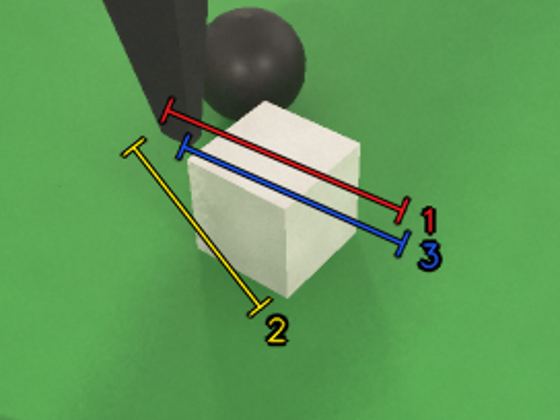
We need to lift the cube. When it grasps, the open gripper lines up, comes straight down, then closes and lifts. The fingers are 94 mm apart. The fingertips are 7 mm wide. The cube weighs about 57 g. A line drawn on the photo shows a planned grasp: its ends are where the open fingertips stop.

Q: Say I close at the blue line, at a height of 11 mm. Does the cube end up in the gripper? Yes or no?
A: Yes
